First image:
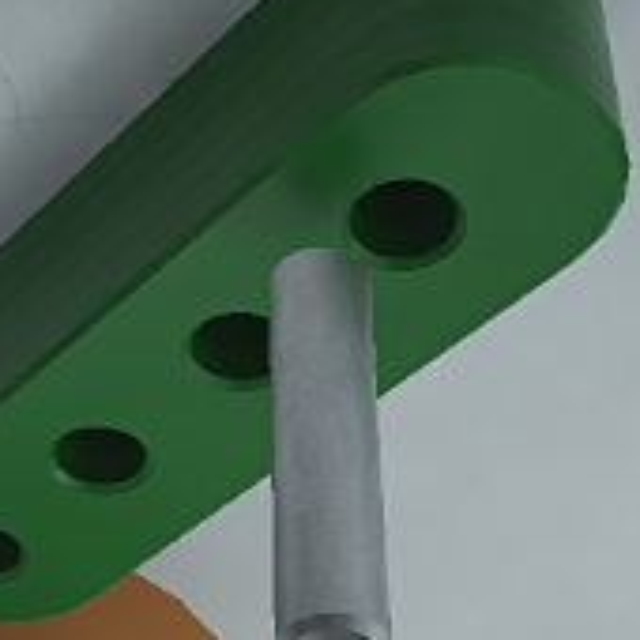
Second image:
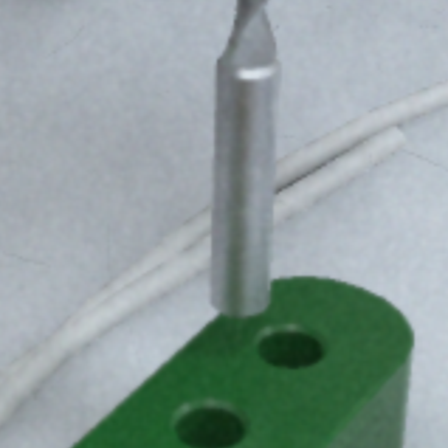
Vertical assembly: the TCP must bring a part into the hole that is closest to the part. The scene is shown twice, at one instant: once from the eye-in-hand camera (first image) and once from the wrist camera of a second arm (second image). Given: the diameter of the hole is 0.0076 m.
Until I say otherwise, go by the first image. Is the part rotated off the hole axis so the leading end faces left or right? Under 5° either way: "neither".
neither
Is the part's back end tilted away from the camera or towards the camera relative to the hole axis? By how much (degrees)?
Towards, 1°
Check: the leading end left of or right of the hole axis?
Left
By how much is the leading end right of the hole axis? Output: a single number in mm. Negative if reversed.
-6.0
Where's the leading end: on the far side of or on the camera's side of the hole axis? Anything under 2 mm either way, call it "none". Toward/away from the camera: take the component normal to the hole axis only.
none
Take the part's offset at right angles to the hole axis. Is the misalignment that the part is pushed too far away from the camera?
No
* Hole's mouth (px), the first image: (403, 226)
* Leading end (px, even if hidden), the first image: (319, 278)
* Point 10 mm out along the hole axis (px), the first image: (410, 331)
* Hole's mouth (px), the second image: (290, 345)
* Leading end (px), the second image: (239, 304)
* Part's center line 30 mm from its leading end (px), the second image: (248, 68)
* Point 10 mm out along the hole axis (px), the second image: (294, 274)
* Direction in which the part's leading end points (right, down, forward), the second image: [-0.01, 0.86, 0.52]
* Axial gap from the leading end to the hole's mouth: 5.8 mm
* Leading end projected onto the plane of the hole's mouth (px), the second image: (237, 345)
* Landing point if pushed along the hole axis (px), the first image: (317, 218)
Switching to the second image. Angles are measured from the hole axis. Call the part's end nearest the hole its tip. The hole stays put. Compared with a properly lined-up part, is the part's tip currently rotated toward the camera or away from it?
The tip is rotated 2° toward the camera.
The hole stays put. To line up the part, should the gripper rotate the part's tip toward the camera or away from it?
Rotate the tip 2° away from the camera.
